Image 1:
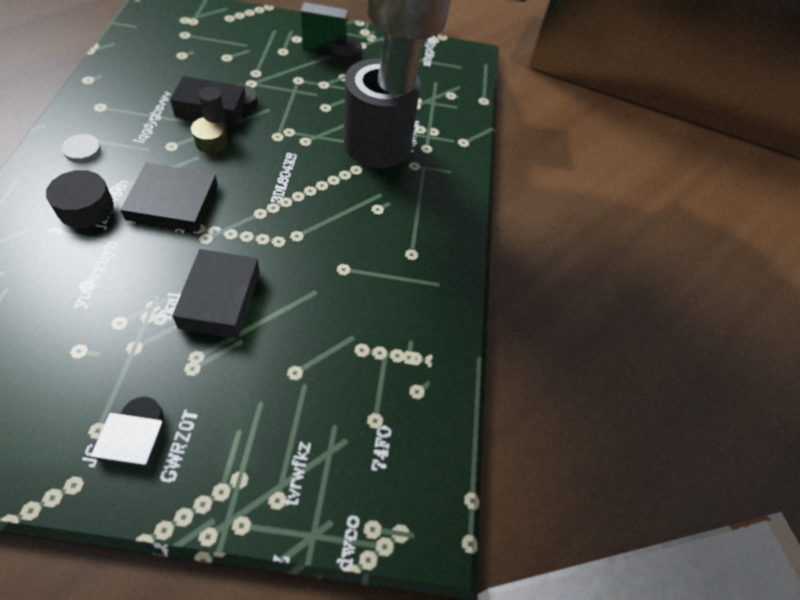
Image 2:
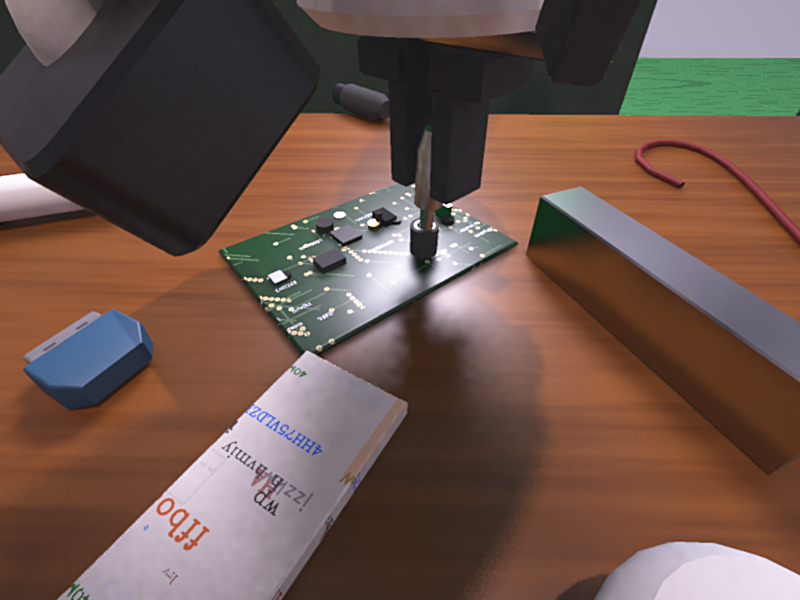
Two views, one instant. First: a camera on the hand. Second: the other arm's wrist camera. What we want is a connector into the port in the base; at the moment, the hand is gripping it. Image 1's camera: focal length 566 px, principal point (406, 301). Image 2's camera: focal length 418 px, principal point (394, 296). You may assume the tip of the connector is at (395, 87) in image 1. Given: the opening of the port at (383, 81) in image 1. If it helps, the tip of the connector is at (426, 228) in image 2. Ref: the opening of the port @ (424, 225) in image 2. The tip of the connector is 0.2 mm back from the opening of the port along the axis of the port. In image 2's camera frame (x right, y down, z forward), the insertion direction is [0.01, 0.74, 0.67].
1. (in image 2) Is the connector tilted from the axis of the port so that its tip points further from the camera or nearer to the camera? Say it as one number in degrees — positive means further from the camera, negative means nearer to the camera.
1
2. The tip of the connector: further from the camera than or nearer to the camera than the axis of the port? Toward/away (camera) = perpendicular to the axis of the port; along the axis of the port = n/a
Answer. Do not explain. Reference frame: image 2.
nearer
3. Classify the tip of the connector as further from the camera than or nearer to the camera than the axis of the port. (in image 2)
nearer
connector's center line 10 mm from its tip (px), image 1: (405, 22)
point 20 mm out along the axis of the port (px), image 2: (427, 177)
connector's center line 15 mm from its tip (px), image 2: (429, 193)
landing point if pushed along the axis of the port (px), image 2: (425, 228)
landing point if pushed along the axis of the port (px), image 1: (395, 88)
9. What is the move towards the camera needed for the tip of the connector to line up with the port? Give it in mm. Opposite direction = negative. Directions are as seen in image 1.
-1
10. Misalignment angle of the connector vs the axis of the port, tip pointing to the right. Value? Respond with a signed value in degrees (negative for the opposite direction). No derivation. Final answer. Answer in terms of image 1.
-2
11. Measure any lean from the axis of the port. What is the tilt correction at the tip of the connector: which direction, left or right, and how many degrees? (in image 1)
Right, 2°
